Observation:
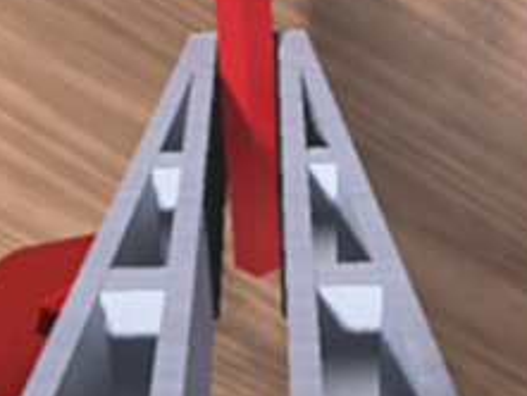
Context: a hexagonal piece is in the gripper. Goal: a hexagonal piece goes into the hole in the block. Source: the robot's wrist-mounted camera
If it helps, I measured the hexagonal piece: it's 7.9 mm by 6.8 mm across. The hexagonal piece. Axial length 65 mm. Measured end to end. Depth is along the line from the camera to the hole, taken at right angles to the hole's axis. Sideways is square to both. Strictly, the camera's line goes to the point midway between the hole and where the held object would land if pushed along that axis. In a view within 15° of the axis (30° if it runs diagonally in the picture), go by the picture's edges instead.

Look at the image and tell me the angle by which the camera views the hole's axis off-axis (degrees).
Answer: 46 degrees
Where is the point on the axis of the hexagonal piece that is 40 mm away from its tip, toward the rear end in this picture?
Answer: [244, 21]
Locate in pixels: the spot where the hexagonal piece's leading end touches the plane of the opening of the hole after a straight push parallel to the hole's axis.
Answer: [261, 264]
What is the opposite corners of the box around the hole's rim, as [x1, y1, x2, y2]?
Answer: [36, 287, 92, 339]
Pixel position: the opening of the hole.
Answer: [64, 312]
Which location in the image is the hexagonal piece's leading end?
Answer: [258, 255]
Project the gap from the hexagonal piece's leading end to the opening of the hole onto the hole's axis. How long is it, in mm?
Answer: 2 mm
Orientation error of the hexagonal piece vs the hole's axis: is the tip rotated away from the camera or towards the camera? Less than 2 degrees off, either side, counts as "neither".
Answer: Away
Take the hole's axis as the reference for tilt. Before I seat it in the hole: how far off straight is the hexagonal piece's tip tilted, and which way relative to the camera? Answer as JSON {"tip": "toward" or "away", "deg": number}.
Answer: {"tip": "away", "deg": 4}
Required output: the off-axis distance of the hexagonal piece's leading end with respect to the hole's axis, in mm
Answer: 30 mm
